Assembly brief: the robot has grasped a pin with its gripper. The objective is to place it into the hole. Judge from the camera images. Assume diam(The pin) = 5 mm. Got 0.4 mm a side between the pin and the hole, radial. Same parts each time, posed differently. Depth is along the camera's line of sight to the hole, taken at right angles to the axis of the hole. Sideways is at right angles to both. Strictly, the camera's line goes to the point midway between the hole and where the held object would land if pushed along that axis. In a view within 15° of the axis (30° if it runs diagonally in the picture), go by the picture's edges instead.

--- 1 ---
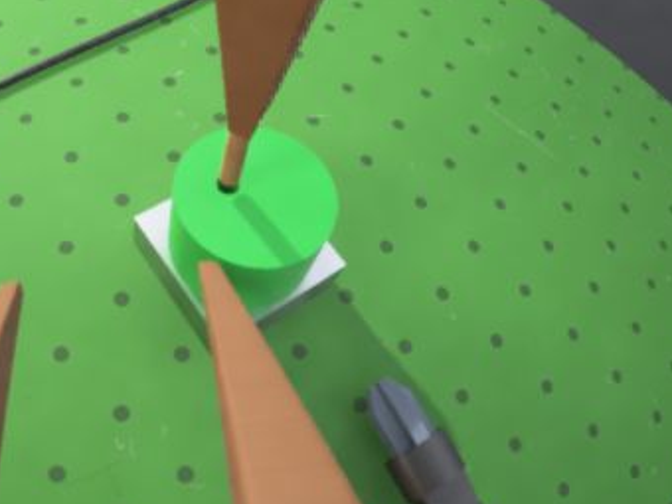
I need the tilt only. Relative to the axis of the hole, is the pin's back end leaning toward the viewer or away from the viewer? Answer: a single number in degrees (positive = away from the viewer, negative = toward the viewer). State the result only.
0
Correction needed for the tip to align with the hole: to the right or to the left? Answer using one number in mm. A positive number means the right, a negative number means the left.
0.0
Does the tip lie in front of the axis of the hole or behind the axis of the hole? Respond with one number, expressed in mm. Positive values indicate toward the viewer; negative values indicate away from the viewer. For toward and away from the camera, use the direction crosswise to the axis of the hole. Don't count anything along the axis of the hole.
0.0
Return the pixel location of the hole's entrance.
(227, 184)
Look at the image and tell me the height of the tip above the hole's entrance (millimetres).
3.2 mm

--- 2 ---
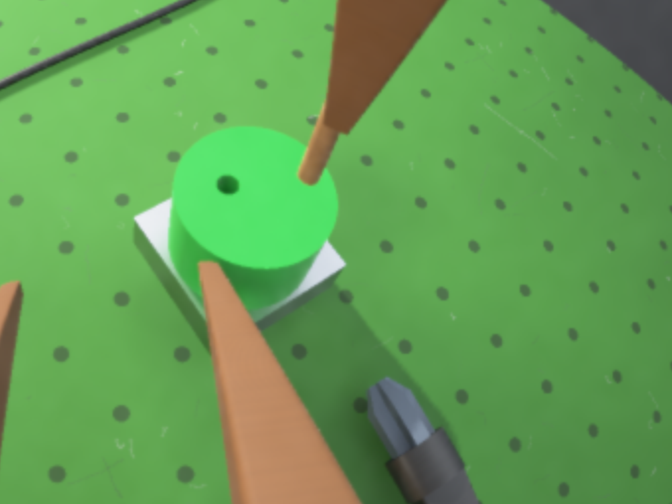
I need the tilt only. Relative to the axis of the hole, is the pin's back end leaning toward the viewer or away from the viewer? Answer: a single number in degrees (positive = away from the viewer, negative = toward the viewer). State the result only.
0
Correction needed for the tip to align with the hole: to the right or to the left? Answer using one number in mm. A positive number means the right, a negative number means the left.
-16.7
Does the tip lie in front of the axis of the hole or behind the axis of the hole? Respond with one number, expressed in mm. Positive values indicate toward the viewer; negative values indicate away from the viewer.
+1.4
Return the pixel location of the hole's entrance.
(227, 184)
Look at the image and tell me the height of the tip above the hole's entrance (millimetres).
15.2 mm

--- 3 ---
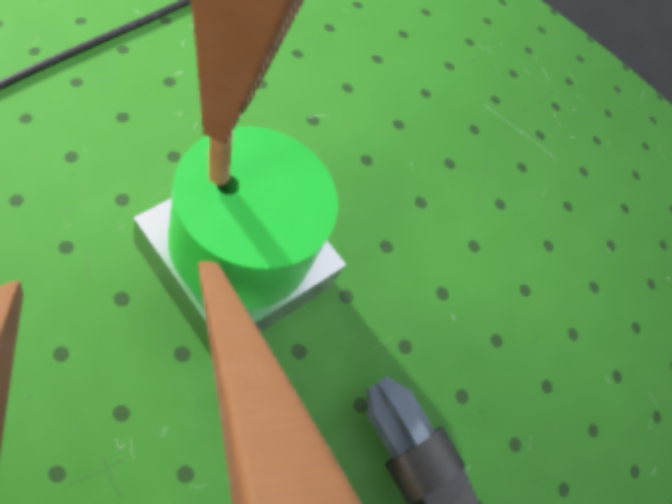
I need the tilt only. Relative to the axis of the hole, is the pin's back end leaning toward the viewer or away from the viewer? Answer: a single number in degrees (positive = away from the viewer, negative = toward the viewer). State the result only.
-2
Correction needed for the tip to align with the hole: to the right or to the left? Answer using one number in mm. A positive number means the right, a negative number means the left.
+2.5
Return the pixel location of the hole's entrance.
(227, 184)
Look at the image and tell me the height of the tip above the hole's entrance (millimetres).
2.8 mm

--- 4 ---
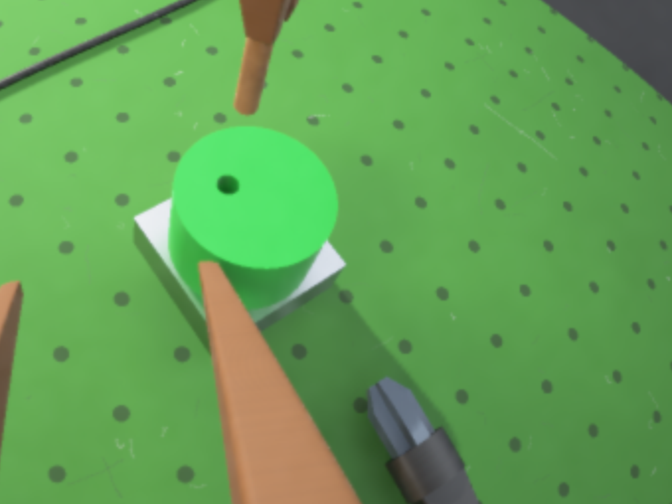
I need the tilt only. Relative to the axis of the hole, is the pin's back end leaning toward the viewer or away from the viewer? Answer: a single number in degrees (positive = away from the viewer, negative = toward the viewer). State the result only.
0
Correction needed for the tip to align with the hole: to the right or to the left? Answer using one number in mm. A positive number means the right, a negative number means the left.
+0.1
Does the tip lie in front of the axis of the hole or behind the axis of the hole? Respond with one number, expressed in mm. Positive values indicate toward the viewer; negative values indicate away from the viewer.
-0.1
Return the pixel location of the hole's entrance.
(227, 184)
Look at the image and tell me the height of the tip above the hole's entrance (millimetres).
28.5 mm

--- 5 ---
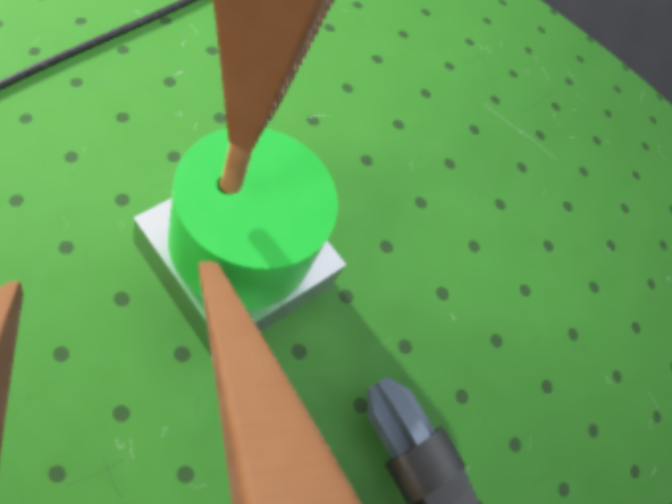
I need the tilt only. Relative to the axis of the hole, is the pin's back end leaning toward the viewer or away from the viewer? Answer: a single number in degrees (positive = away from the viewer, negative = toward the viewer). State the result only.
-2
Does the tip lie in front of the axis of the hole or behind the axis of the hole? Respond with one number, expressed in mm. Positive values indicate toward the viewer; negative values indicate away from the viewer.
+4.1
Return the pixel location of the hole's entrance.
(227, 184)
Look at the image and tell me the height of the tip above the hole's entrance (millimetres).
6.3 mm

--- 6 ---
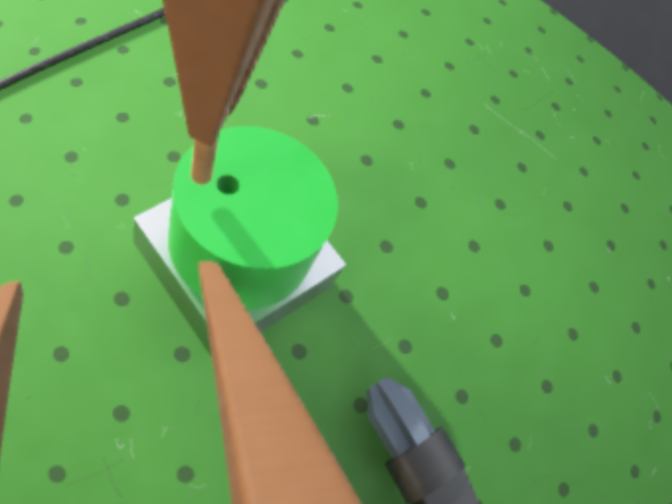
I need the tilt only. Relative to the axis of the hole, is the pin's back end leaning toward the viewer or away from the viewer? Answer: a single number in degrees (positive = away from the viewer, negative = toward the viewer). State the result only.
-3
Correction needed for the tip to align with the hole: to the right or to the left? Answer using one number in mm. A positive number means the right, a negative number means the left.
+6.5
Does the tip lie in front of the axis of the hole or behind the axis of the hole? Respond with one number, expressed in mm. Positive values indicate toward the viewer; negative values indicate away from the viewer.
+2.4
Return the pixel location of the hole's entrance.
(227, 184)
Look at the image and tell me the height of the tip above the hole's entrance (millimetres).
5.0 mm

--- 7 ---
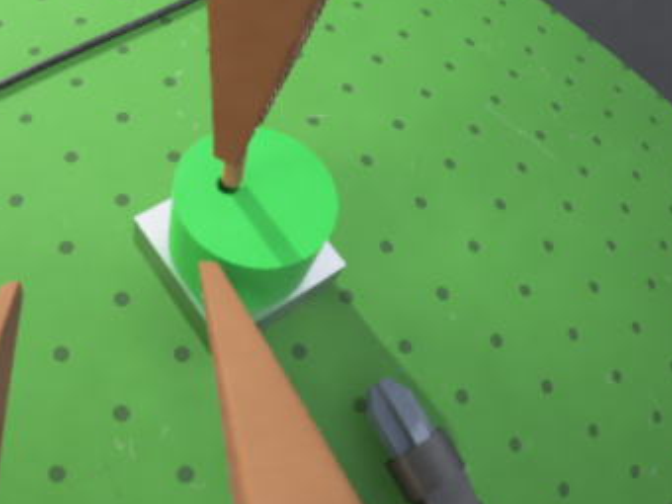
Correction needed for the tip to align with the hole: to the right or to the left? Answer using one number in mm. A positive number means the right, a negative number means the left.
-0.6
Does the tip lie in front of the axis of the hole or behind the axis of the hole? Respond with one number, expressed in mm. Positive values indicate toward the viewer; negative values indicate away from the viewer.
-1.0
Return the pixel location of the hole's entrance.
(227, 184)
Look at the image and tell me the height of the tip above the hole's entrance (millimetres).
1.8 mm

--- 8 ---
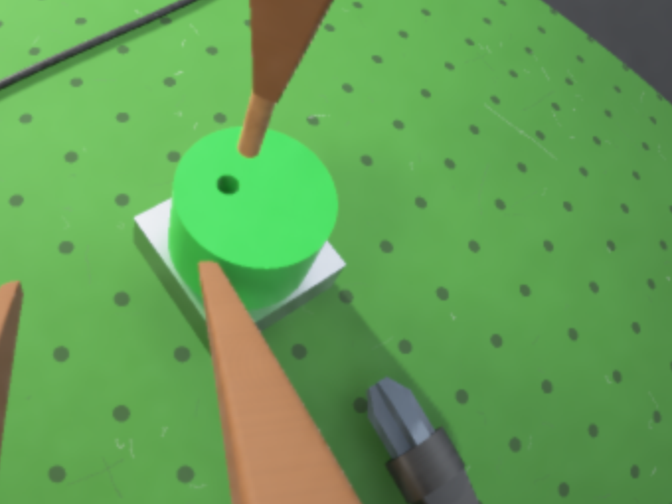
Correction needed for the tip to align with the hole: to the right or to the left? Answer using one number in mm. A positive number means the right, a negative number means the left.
-2.6
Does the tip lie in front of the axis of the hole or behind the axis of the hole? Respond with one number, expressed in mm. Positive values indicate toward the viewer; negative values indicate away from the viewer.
+0.2
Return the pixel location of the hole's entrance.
(227, 184)
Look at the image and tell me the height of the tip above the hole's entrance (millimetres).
15.5 mm
